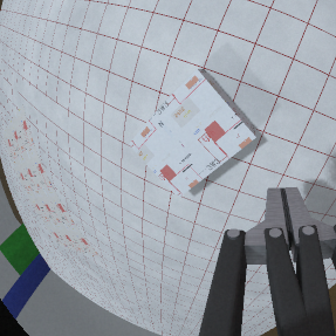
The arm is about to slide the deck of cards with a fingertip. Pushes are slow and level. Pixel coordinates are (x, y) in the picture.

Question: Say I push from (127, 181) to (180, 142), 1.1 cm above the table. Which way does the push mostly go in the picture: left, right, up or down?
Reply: right

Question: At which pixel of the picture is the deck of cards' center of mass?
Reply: (188, 137)

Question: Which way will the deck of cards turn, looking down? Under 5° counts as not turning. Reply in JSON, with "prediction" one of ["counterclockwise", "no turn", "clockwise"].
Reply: {"prediction": "no turn"}
